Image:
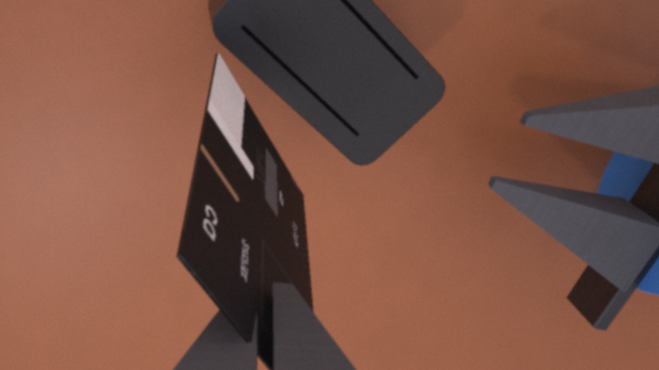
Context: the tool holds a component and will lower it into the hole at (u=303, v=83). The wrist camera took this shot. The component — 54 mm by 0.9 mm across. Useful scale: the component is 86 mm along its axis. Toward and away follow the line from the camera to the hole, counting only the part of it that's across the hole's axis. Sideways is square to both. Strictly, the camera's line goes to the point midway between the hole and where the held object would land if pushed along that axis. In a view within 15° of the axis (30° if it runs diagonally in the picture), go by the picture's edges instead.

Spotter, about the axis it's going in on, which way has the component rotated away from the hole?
Clockwise
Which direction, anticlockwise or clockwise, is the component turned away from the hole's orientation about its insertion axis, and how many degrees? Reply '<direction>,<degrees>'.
clockwise,18
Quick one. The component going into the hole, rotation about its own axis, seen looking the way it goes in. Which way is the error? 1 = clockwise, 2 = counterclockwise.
1
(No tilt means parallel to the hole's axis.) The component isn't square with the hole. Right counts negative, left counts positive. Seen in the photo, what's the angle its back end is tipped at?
10°
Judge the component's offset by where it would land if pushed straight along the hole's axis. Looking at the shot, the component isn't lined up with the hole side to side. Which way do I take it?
Right
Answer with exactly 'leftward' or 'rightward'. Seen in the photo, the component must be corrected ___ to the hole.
rightward
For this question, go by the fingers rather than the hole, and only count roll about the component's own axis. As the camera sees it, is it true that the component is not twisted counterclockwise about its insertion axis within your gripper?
No
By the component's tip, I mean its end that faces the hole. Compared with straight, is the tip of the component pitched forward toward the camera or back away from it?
The tip is pitched forward toward the camera.
